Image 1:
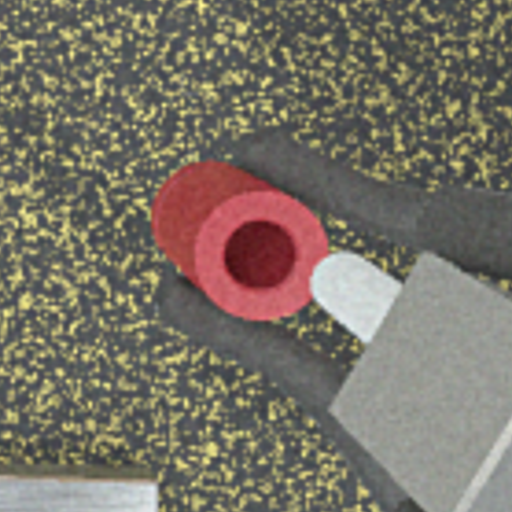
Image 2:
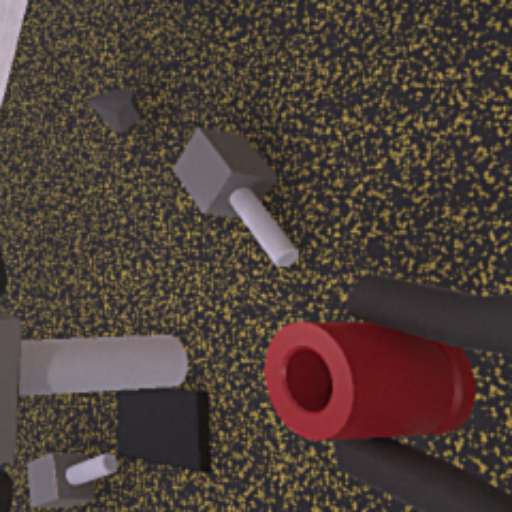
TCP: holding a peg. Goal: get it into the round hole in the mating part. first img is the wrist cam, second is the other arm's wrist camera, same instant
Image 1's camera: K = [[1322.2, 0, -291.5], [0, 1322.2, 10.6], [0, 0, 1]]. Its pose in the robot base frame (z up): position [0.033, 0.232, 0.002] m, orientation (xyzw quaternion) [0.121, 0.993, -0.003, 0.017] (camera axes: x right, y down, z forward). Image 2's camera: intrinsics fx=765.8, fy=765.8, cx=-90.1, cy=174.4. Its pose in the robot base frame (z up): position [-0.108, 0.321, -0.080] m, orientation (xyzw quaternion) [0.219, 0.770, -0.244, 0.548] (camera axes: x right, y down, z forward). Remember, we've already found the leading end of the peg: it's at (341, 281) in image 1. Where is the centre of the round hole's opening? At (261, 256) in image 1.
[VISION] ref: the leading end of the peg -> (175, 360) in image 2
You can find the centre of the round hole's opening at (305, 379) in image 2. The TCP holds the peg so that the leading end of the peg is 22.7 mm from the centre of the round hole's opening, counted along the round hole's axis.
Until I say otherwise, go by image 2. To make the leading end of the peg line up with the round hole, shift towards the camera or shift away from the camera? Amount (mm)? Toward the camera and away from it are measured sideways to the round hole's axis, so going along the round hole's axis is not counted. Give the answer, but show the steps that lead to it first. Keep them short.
Image 2: leading end at (175, 360), round hole at (305, 379)
Image 1: leading end at (341, 281), round hole at (261, 256)
Let g be the gap along the axis, d the offset away from image 2's camera, and s the offset downward in image 2
s ≈ -3.0 mm
In image 2 it looks 16.2 mm out along the axis: 0.74 g + 0.68 d + 0.01 s = 16.2
In image 1 it looks 8.1 mm out along the axis: 0.38 g - 0.82 d + 0.42 s = 8.1
Solving: g = 22.7 mm, d = -0.9 mm
So: 0.9 mm away
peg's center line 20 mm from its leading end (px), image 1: (421, 342)
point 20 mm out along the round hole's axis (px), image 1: (319, 299)
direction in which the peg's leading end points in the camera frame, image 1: [0.08, -0.10, 0.99]
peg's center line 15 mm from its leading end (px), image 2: (80, 365)
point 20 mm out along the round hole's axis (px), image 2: (190, 382)
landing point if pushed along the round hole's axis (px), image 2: (306, 358)
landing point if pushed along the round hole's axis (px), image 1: (271, 234)
